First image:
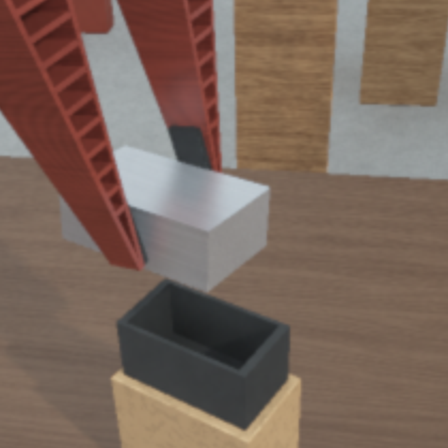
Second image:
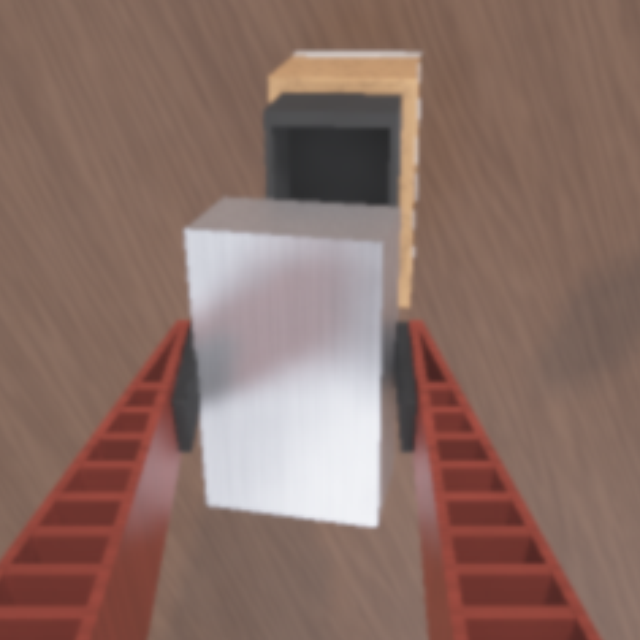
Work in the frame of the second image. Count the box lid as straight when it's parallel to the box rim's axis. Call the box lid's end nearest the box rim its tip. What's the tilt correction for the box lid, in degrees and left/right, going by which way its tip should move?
6° left
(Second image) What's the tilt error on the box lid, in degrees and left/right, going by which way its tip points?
6° right
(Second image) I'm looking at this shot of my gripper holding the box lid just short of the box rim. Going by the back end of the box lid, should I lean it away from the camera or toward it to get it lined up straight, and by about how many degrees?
Toward the camera, 2°
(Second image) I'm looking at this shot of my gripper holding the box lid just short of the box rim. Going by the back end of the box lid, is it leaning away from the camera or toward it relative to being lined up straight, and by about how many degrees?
Away from the camera, 2°
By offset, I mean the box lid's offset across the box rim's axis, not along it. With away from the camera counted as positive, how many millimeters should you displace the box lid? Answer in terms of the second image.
-13.5 mm
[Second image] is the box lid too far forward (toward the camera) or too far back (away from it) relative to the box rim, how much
too far back, 13.5 mm
